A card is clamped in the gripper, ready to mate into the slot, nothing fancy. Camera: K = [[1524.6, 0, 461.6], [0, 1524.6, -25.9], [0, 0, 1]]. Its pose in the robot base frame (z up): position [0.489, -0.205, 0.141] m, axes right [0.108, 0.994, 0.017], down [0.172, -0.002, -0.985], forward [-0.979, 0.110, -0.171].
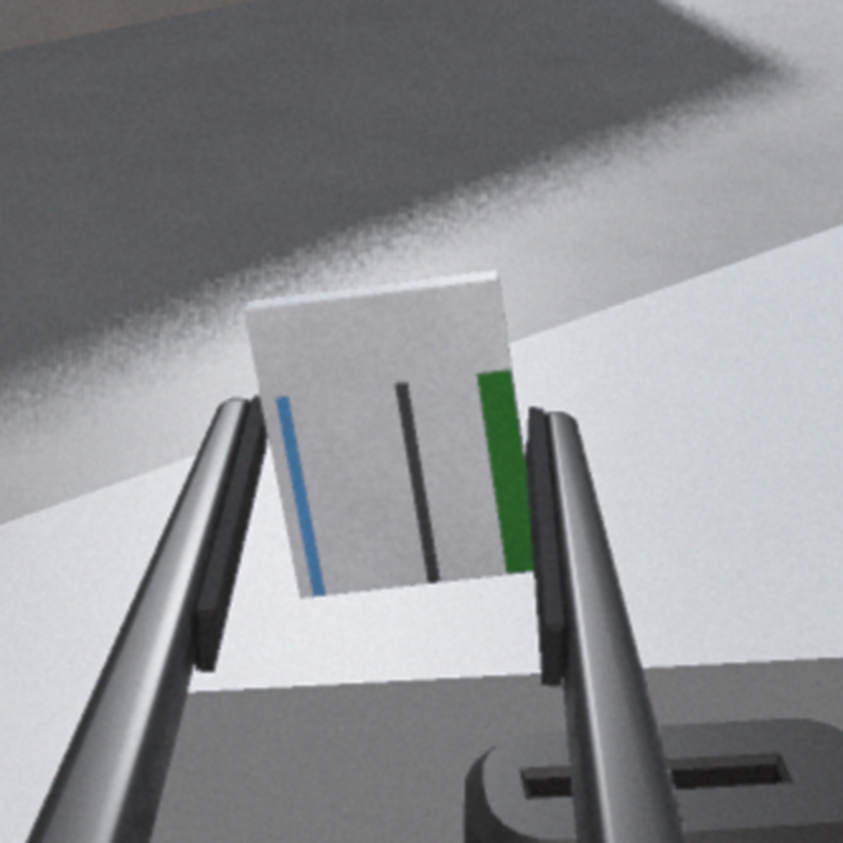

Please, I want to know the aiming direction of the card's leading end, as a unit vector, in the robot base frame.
[-0.08, 0.16, -0.98]
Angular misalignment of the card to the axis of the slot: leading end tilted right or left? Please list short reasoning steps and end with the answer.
Leading end at (420, 579)
30 mm back along its center line: (374, 308)
If it were straight, that would be at (424, 292)
The difference has a component of 45.7 px left
At about 10.5 px/mm, that's 45.7 / 10.5 = 4.4 mm
Its rear end leans asin(4.4 / 30) = 8° that way, so its leading end points right
So: Right
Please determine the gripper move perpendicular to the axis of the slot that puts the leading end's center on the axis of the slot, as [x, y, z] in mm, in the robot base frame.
[8.4, 22.5, 0.0]
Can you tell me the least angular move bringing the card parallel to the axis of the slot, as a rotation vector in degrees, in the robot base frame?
[-9, -5, 0]
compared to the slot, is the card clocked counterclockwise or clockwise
clockwise
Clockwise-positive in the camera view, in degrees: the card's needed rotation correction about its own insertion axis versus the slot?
-7°
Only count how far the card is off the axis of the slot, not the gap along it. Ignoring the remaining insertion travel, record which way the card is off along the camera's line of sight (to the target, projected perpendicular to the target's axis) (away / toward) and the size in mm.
Away, 4.4 mm
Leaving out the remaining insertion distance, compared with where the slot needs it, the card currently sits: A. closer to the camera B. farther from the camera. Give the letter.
B
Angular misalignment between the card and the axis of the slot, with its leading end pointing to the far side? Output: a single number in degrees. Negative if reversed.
6
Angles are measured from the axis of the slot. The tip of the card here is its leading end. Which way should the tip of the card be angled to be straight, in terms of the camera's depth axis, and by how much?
Toward the camera, 6°
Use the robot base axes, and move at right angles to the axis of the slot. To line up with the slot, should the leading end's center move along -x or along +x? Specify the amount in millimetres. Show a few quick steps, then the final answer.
Move right ≈ 23.6 mm, along [0.17, 0.98, 0.00]
Move to the far side ≈ -4.4 mm, along [-0.98, 0.17, 0.00]
x: 23.6 × 0.17 + -4.4 × -0.98 = 8.3 mm
So: +x, 8.3 mm
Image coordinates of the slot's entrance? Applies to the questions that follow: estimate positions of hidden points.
(655, 775)
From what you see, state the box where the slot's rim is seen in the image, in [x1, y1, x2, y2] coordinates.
[526, 757, 785, 794]
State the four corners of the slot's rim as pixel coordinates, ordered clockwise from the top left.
(526, 772), (775, 757), (785, 778), (531, 794)
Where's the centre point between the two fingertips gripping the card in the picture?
(397, 425)
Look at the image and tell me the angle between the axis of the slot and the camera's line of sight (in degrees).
53 deg
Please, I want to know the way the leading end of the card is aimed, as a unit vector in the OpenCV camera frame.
[0.14, 0.95, 0.27]
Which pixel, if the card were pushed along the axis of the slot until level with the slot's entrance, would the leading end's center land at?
(418, 731)
